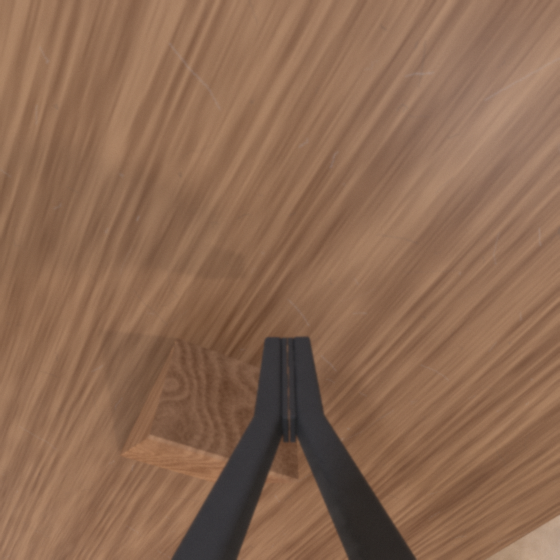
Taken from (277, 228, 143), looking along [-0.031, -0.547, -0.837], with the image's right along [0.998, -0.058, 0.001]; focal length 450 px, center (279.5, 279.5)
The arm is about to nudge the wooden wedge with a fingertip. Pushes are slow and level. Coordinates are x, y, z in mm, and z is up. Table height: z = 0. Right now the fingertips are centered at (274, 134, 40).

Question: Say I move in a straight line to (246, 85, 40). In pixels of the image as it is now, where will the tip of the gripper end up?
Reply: (217, 453)

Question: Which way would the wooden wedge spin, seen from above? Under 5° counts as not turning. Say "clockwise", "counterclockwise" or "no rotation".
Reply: no rotation
